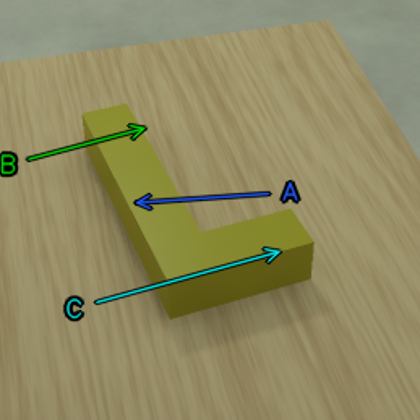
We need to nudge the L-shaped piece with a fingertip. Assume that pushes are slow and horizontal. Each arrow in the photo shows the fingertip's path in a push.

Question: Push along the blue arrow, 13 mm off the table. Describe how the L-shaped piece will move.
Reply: It slides, and turns counterclockwise by about 15° (seen from above).
